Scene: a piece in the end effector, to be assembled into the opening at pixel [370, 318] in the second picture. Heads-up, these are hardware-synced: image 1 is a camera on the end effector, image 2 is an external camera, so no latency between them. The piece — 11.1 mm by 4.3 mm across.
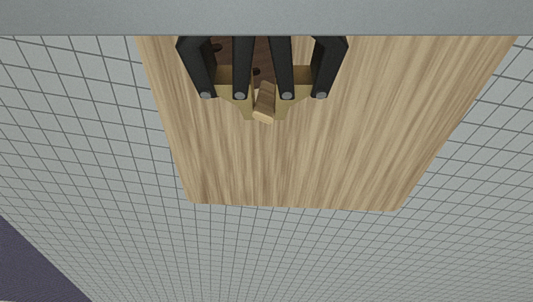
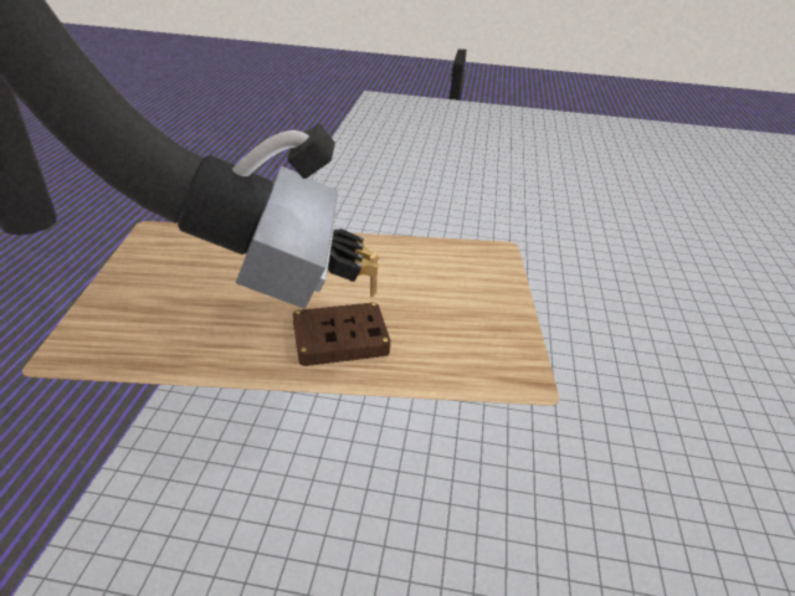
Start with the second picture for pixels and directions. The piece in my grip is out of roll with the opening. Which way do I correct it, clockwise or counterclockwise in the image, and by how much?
Counterclockwise, by 36.6°.
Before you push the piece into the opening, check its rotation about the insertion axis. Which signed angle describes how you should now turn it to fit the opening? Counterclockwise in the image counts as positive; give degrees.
+36.6°
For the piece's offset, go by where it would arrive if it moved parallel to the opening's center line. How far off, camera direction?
12.9 mm too far from the camera.
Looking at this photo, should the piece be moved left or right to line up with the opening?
It should be moved left.
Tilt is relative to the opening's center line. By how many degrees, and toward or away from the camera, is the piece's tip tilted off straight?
1.8 degrees, away from the camera.
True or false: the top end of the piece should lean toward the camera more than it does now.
False
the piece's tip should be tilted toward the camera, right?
yes
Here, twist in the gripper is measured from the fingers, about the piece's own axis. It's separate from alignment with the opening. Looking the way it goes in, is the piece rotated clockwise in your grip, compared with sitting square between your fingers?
Yes
